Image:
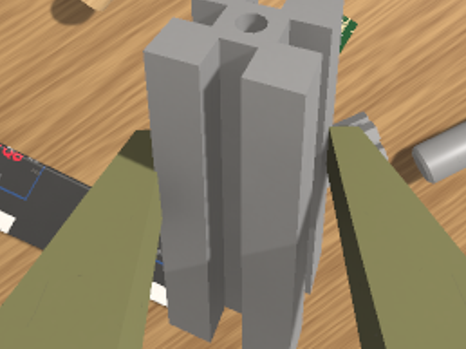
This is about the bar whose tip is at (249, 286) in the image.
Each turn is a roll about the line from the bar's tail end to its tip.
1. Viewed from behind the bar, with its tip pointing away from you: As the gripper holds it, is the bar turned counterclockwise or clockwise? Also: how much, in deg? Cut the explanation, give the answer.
clockwise, 22.0 degrees

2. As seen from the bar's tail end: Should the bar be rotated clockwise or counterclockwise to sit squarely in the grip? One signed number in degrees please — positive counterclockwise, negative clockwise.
22.0
